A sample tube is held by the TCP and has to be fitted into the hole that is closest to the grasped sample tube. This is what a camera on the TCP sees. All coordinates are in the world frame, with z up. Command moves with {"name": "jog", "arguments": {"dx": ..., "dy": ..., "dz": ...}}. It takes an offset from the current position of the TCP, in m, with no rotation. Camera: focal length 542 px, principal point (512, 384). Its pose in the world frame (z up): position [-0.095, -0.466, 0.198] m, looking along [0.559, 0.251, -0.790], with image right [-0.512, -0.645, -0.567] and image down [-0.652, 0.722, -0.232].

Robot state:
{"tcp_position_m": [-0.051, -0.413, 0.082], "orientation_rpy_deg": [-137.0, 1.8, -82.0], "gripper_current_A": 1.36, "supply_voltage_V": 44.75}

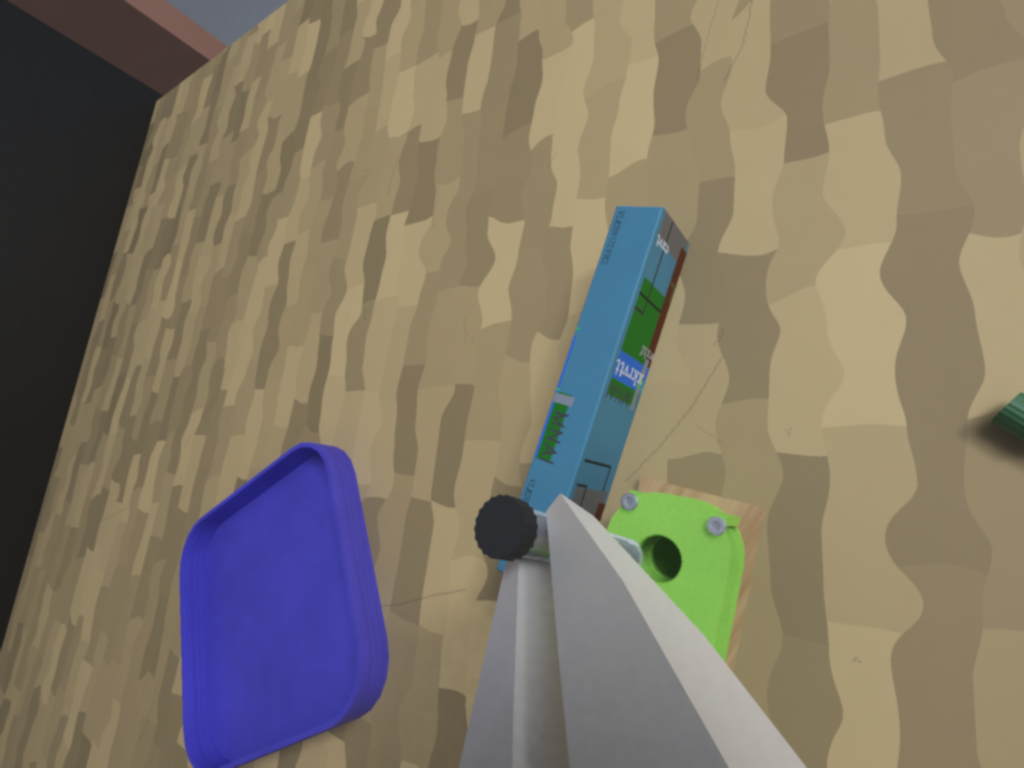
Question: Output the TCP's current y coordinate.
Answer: -0.413 m
